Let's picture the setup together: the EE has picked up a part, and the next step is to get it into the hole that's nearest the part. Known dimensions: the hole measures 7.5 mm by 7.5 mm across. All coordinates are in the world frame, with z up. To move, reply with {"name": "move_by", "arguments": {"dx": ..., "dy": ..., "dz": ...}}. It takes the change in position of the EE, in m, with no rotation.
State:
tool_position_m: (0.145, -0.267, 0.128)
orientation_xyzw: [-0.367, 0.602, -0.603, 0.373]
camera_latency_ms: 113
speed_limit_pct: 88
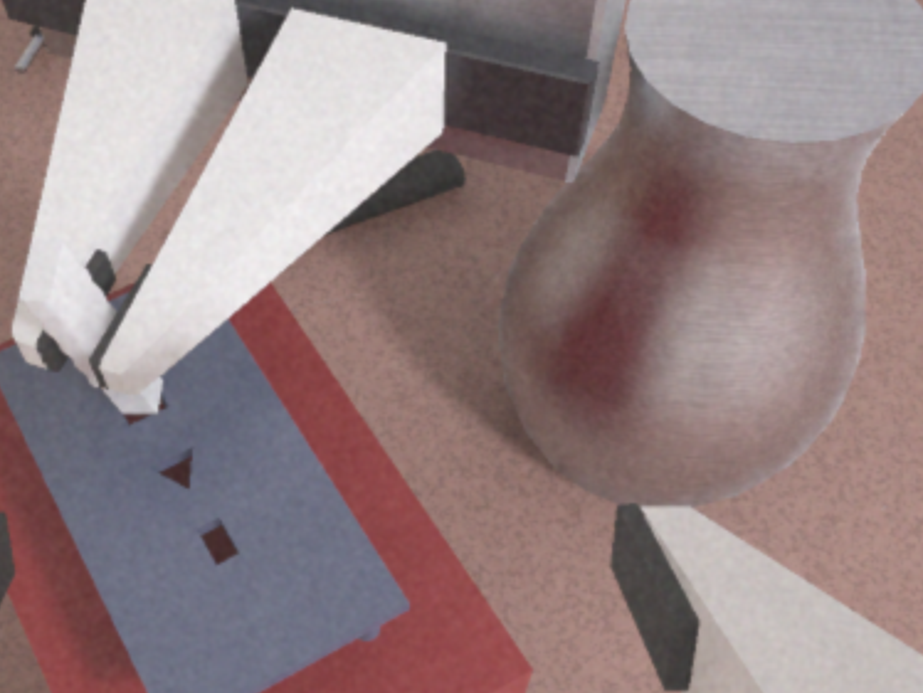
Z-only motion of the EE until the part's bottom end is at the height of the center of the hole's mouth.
{"name": "move_by", "arguments": {"dx": 0.000, "dy": 0.000, "dz": -0.001}}
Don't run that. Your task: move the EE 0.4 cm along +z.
{"name": "move_by", "arguments": {"dx": 0.000, "dy": 0.000, "dz": 0.004}}
